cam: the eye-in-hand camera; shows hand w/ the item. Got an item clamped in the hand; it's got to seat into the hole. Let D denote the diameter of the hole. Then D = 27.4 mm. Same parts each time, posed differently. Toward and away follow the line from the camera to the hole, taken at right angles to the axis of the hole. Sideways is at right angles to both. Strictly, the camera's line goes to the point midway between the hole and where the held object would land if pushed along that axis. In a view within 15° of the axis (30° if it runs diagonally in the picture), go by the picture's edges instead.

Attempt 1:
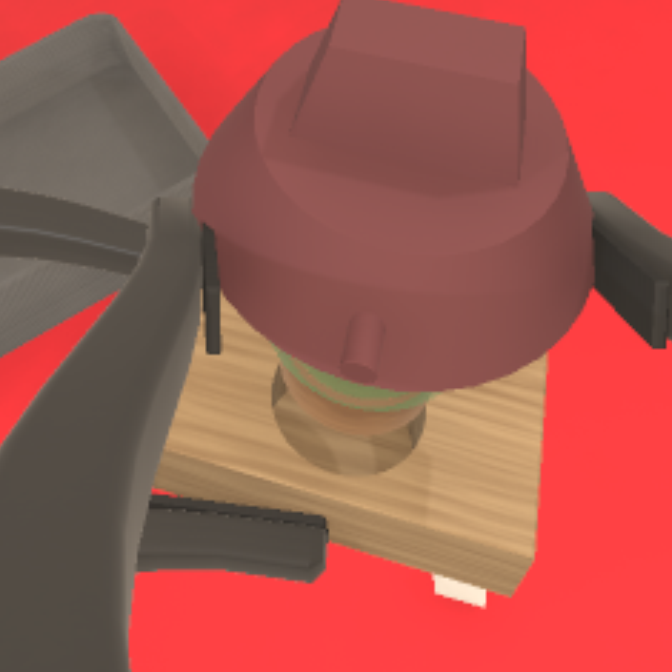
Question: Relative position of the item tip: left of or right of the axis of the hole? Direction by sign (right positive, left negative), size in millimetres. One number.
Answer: 0.0
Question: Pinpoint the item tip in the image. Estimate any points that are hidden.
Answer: (355, 364)

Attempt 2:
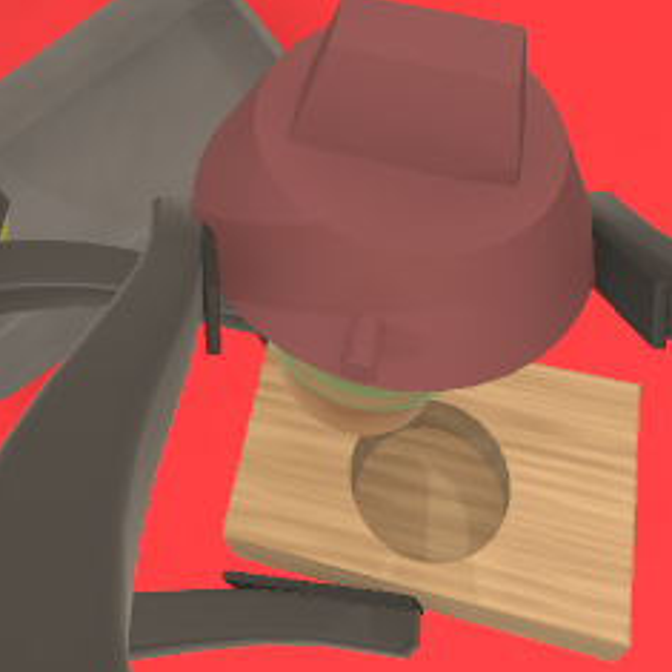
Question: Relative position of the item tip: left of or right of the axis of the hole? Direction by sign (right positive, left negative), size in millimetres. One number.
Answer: -10.8
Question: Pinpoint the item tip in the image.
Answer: (355, 364)

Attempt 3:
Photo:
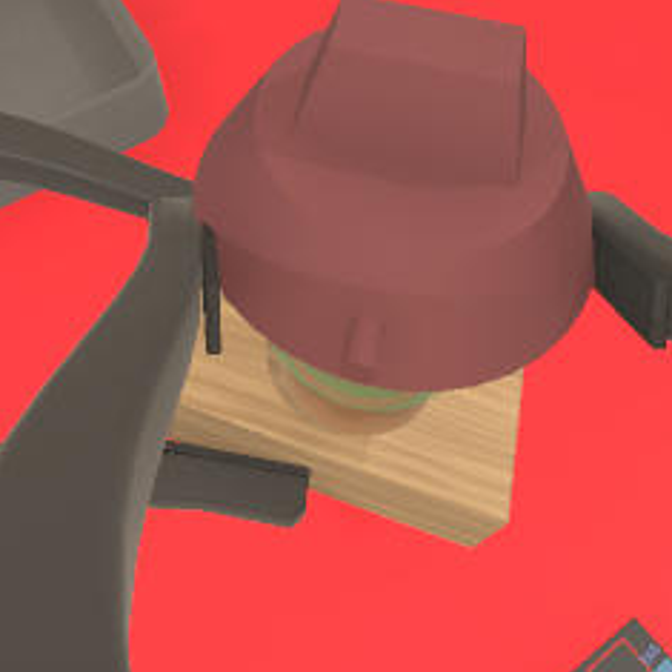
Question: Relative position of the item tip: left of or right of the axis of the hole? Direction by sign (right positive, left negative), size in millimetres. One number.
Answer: -1.2
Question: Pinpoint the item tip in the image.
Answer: (355, 364)

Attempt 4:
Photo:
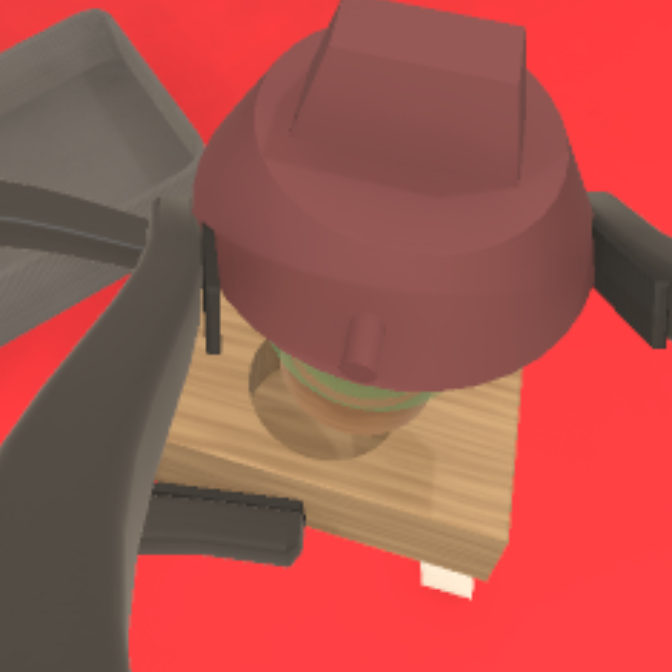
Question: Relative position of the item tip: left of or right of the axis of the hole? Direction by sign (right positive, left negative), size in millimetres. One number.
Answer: +4.4
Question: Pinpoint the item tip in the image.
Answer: (355, 364)

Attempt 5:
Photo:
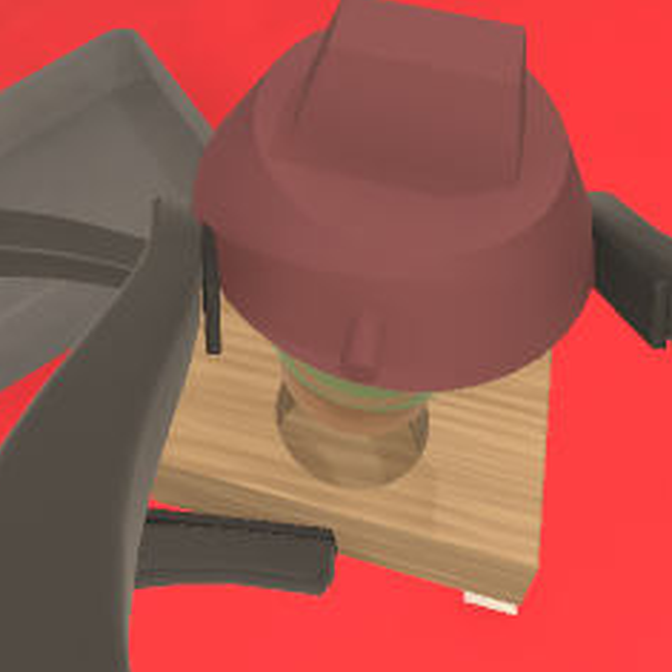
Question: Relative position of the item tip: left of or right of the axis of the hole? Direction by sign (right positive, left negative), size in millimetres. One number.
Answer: -0.4
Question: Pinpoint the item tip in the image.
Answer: (355, 364)

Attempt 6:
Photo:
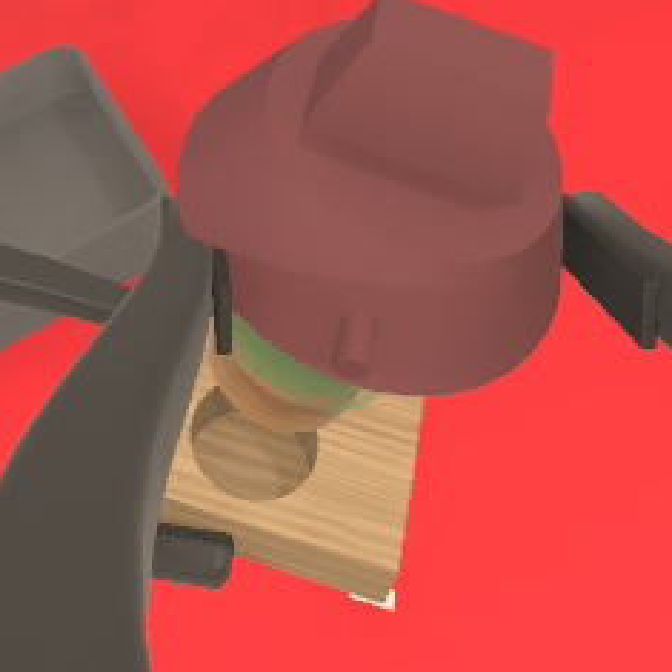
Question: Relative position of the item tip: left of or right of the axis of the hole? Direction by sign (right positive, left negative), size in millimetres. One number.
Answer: +2.3
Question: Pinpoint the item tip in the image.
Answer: (281, 360)

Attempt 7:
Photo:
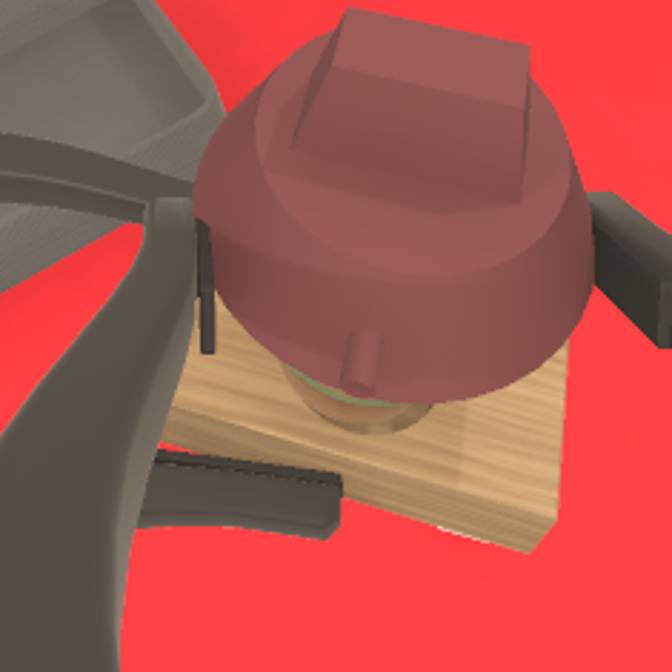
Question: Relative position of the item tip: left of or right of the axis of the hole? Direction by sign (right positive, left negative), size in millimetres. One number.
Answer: -2.1
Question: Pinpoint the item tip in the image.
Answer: (353, 351)
